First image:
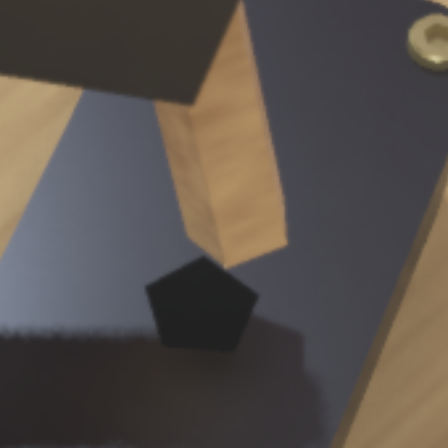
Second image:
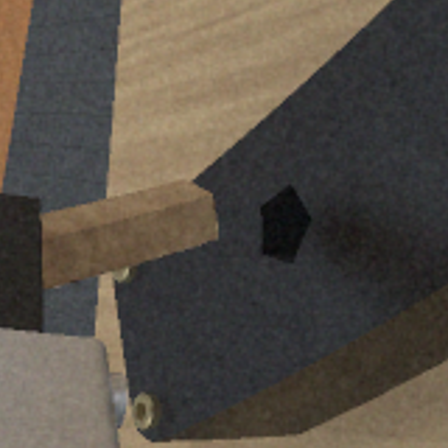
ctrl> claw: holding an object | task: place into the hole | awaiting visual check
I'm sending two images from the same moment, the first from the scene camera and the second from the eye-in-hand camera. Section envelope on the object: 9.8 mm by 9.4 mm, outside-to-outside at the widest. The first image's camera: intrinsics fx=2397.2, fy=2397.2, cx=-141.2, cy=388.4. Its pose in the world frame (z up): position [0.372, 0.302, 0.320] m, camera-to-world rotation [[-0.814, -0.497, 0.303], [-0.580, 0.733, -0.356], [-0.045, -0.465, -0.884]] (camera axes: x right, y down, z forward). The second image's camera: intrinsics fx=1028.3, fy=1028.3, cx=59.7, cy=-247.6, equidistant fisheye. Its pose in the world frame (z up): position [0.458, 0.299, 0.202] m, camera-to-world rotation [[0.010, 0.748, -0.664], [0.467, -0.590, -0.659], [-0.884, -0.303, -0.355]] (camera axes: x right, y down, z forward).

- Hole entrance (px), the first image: [200, 306]
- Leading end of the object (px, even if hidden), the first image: [242, 233]
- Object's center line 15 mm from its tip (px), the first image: [216, 120]
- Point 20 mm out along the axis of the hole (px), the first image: [218, 200]
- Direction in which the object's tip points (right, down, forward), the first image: [0.27, 0.64, 0.72]
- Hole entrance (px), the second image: [283, 225]
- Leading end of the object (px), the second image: [200, 212]
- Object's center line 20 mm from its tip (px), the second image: [73, 248]
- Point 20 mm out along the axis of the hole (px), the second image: [161, 214]
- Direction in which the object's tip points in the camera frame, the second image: [0.86, 0.01, 0.51]
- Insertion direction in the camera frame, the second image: [0.88, 0.30, 0.35]
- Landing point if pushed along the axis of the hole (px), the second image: [269, 219]
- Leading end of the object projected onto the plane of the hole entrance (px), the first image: [231, 294]
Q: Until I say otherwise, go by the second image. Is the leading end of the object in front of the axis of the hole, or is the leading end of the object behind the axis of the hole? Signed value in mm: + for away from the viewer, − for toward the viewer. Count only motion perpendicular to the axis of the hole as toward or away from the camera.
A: +3.3
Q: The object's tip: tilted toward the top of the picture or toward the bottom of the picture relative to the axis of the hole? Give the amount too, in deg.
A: Up, 19°
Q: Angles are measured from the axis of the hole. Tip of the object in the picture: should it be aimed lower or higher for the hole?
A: lower
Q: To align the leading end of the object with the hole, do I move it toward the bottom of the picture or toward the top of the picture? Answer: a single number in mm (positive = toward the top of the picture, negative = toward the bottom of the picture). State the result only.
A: -0.7
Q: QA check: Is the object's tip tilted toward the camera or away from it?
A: The tip is tilted 3° away from the camera.
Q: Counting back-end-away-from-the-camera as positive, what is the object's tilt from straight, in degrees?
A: -3 degrees
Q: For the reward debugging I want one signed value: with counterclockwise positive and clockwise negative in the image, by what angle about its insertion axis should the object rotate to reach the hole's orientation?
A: -23°
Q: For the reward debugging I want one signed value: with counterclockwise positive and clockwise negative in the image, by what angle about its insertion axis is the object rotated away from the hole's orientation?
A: 23°
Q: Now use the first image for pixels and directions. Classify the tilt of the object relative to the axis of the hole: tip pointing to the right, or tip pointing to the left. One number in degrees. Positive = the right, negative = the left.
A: +16
